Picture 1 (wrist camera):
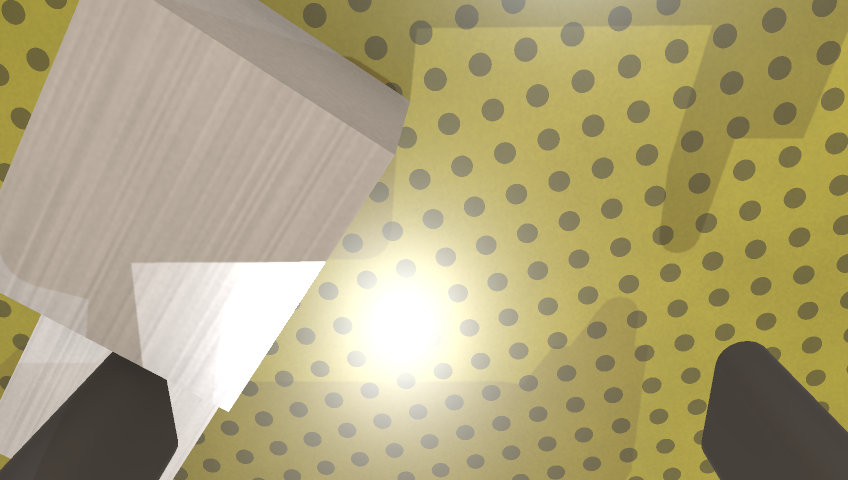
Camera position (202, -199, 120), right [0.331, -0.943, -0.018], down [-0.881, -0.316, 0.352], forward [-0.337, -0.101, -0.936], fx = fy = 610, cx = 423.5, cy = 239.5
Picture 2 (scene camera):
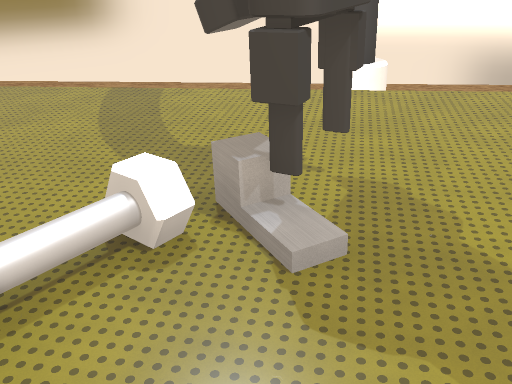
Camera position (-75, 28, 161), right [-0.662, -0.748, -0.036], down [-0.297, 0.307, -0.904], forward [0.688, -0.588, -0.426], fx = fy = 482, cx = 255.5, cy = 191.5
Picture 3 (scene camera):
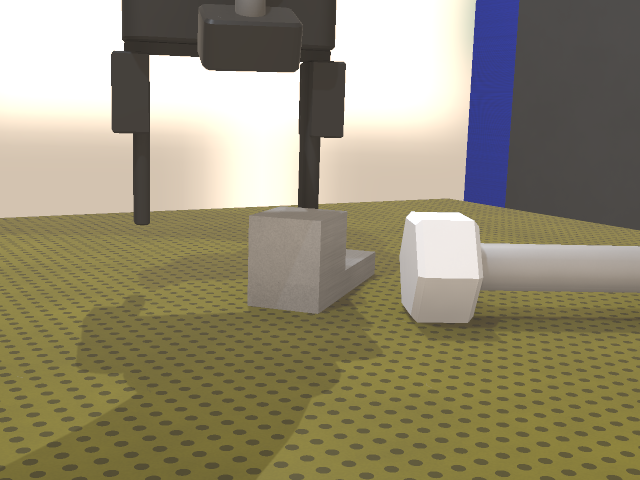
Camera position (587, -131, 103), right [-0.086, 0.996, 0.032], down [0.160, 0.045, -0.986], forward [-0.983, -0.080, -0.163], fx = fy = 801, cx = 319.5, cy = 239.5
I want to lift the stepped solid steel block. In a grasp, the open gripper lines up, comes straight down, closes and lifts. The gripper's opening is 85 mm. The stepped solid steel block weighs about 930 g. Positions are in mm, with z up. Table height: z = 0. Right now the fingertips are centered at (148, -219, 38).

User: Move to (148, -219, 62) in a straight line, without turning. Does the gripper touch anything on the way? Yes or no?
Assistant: No
